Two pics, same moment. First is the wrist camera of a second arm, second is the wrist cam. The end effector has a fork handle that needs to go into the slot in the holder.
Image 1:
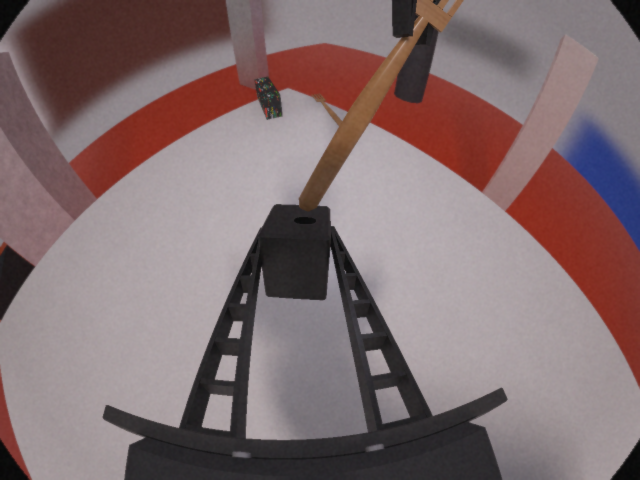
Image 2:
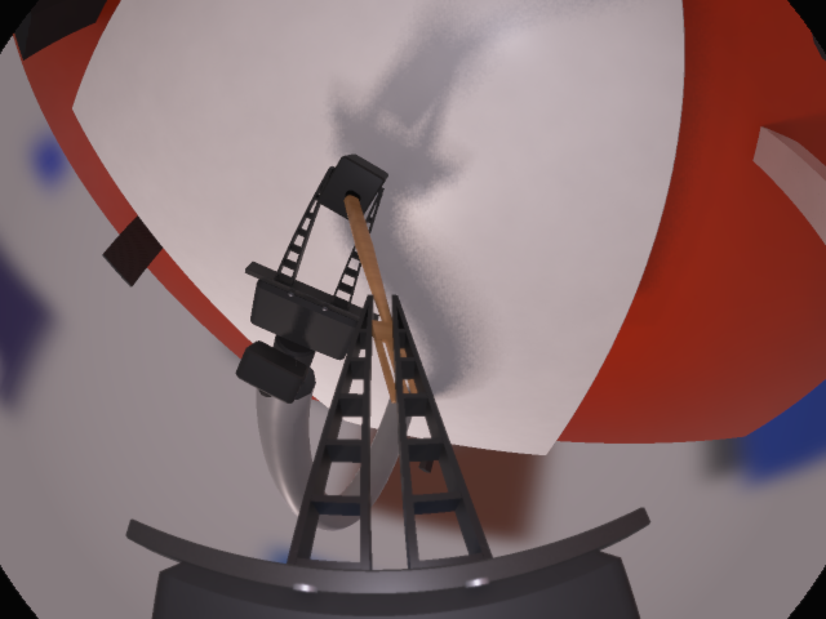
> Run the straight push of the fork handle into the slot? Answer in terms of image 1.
No. Tilt the fork handle's back end 24.7 deg left and 10.9 deg to the far side, pivoting on its leading end. Turn it 2.1 deg clockwise, as seen from its back end. Then slide it straight in.
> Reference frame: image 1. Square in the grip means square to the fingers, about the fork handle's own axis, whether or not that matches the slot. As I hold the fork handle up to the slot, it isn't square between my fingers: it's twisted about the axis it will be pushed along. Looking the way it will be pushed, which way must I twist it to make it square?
Counterclockwise
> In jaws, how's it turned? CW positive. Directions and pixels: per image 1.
+30.2°
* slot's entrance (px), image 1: [305, 220]
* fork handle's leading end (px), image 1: [304, 208]
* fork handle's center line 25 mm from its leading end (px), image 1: [327, 169]
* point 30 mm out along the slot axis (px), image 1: [305, 165]
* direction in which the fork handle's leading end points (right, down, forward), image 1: [-0.46, 0.67, 0.58]
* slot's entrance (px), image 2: [352, 196]
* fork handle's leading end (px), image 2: [350, 198]
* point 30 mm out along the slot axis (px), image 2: [344, 205]
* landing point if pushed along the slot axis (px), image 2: [352, 196]
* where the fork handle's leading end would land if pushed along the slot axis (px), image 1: [304, 220]
